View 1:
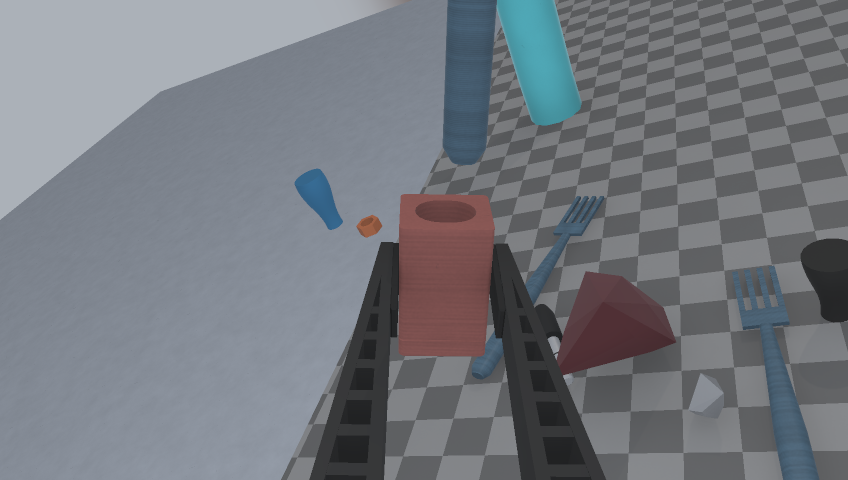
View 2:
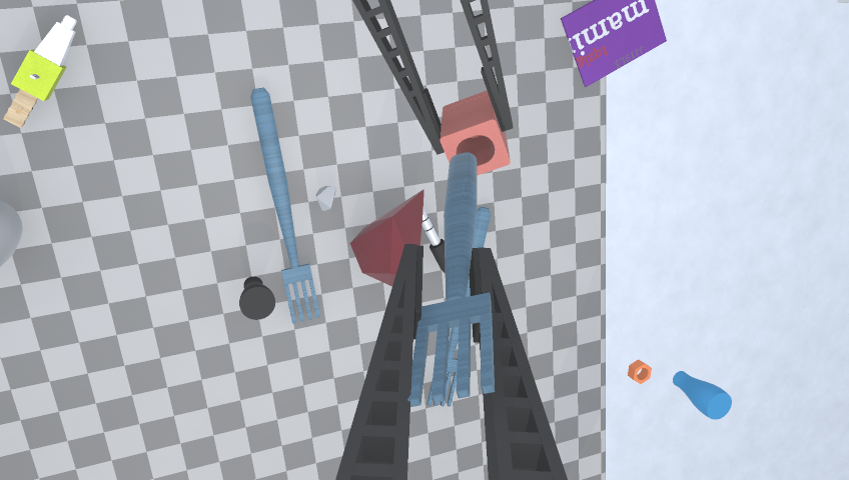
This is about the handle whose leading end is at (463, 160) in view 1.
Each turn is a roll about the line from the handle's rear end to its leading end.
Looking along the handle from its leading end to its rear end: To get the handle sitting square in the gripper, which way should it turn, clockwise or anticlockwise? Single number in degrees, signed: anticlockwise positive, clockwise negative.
+19
